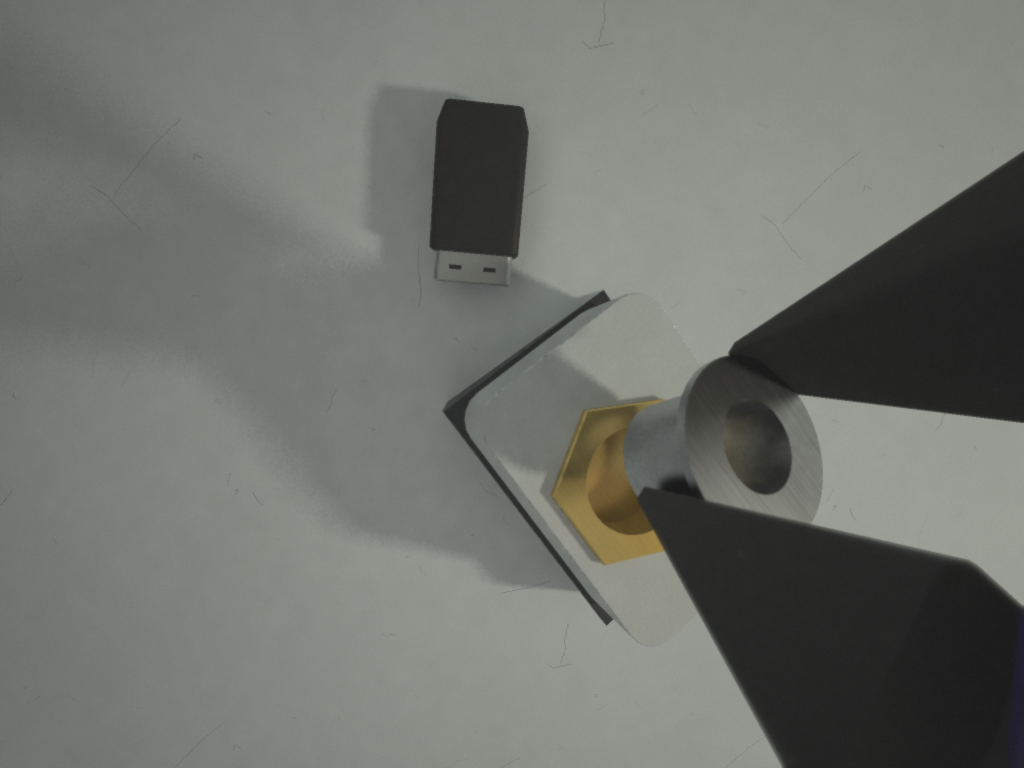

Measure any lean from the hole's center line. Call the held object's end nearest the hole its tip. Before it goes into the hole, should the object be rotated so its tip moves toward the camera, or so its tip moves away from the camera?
It should be rotated so its tip moves away from the camera.
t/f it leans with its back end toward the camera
false
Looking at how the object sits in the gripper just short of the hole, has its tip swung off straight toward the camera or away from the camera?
Its tip has swung 5° toward the camera.
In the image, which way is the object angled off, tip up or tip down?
Tip down
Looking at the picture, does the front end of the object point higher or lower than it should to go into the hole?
lower
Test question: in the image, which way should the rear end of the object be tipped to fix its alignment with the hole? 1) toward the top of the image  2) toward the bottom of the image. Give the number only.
2
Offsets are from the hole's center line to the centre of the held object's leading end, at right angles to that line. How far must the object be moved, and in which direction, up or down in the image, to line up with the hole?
7.5 mm down
